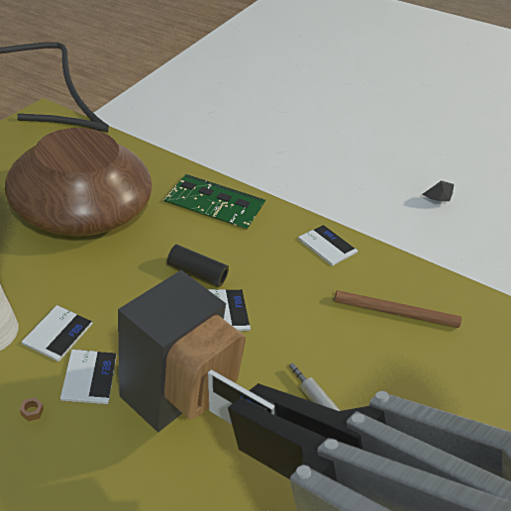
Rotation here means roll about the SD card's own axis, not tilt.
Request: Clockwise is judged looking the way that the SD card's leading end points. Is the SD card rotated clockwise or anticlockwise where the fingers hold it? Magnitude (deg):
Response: Anticlockwise, 0.6 degrees
